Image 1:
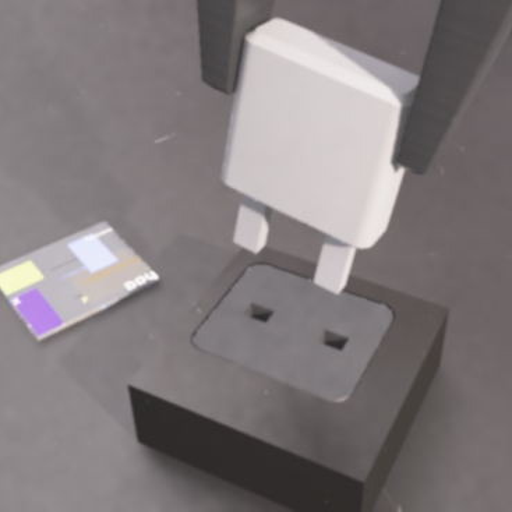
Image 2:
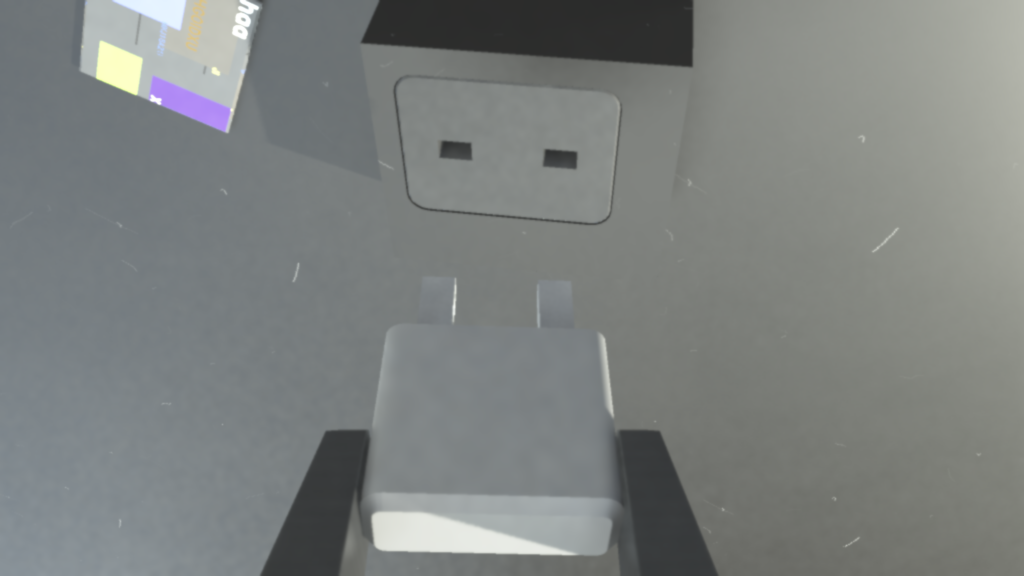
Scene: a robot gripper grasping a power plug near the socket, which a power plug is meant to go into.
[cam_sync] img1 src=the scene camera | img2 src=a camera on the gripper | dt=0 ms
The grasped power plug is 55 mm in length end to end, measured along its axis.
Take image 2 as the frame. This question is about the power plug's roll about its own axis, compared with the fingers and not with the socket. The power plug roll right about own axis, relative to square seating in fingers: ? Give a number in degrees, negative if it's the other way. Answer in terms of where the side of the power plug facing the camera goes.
2
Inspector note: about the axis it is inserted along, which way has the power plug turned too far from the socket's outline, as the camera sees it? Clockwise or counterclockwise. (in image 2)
clockwise
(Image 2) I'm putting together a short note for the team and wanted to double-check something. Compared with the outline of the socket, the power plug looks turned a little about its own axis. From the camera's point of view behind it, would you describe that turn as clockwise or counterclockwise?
Clockwise
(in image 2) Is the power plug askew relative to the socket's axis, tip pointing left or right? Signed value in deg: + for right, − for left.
-7
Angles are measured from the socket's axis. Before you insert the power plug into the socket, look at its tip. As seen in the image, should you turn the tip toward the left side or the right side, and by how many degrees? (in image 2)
The right side, 7 degrees
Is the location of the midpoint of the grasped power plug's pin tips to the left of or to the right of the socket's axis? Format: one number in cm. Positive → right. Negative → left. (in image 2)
0.3
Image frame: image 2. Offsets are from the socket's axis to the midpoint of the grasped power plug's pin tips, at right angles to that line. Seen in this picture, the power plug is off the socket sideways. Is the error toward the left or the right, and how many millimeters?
Toward the right, 3 mm
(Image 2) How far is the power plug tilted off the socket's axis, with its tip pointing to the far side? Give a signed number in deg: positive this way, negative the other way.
9
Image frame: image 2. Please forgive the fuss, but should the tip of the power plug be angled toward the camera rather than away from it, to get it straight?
Yes
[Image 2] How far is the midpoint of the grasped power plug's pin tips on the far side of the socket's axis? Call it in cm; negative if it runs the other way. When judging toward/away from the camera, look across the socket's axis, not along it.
0.7
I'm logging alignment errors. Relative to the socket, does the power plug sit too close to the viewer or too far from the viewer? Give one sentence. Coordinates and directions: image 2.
It sits too far from the viewer.
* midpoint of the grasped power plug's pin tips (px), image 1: x=288, y=265
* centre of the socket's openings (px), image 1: x=295, y=326
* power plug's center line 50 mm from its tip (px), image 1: x=332, y=78
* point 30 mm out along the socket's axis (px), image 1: x=295, y=240
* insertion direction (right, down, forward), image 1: [-0.05, 0.80, 0.60]
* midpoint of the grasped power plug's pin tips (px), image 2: x=496, y=284
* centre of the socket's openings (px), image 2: x=507, y=154
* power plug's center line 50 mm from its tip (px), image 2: x=492, y=502
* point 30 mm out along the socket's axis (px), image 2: x=484, y=259
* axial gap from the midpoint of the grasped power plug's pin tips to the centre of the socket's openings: 2.9 cm
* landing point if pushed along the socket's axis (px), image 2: x=517, y=183
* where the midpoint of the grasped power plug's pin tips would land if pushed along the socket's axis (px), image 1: x=288, y=348
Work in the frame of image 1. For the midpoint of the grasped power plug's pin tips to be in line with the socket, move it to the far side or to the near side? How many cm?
far side, 0.8 cm
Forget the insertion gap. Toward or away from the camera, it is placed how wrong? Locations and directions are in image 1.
Too much toward the camera
